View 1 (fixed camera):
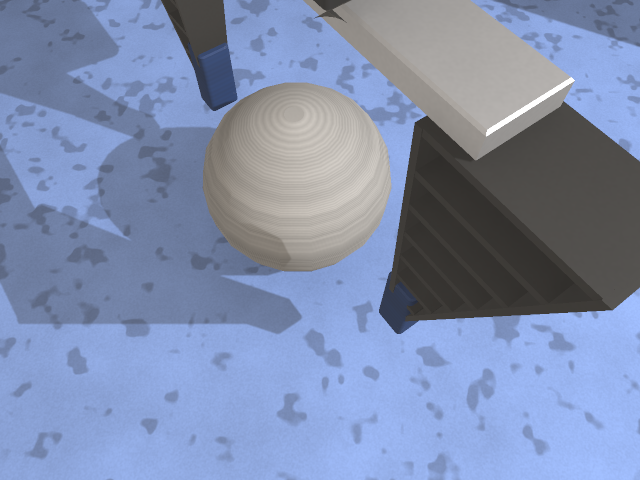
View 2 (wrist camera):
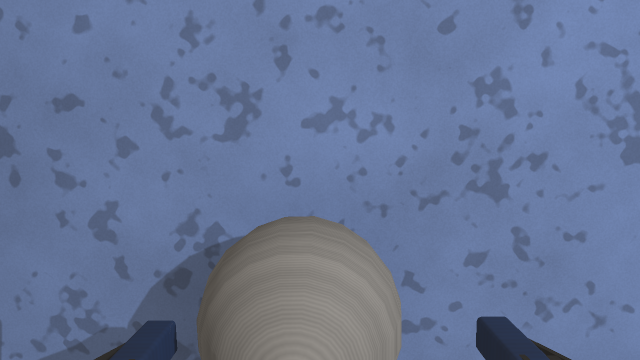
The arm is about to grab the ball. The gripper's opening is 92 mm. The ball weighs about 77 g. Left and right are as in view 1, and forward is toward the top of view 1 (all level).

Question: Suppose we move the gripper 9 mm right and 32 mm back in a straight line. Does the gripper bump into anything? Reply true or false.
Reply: true
